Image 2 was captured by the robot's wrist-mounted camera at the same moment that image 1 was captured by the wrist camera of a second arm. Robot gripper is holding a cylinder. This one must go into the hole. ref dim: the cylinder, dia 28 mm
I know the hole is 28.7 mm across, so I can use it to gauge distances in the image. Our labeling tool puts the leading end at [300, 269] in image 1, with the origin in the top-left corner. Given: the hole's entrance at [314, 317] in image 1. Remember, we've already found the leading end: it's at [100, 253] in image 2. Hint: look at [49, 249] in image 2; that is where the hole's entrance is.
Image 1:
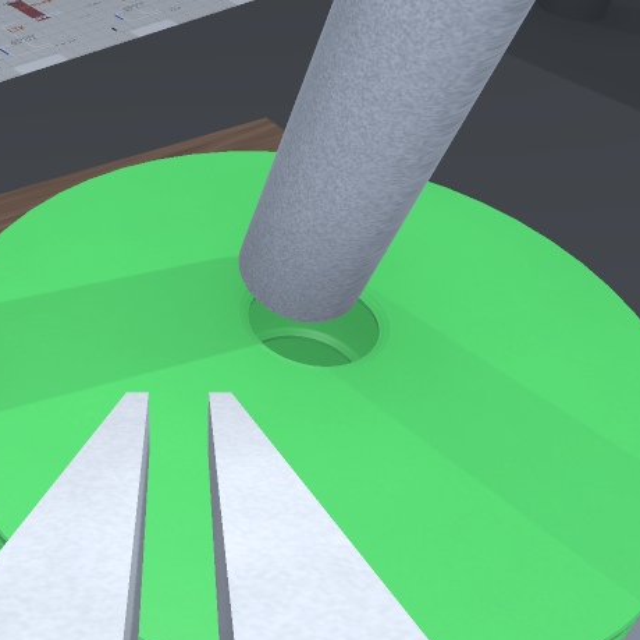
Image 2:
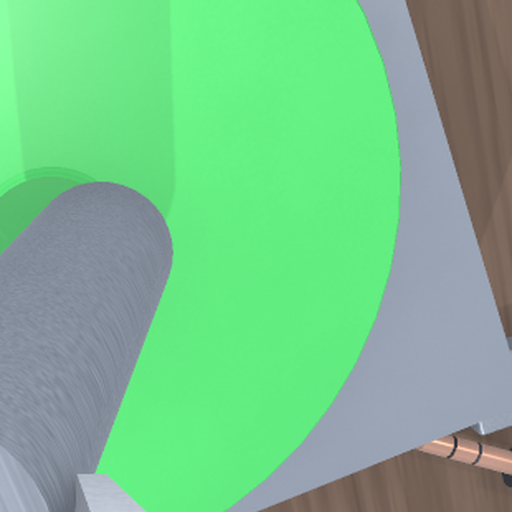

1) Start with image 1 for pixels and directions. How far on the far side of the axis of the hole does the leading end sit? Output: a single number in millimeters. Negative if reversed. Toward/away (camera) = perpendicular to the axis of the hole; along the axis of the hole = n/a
+8.0

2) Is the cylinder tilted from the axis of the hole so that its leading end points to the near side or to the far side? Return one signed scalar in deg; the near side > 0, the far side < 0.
-12.4

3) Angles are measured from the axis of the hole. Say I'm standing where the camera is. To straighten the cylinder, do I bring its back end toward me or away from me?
Away

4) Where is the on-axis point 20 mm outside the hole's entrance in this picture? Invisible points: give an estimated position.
[332, 242]

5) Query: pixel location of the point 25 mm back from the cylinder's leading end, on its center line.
[337, 192]

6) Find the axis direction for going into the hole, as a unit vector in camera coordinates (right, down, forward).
[-0.07, 0.72, 0.69]

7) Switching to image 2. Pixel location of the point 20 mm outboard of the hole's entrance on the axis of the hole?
[58, 271]

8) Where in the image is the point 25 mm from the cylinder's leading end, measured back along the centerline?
[80, 285]

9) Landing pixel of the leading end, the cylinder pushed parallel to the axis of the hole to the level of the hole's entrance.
[96, 247]

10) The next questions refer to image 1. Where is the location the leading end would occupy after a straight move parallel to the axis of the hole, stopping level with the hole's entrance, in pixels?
[296, 290]
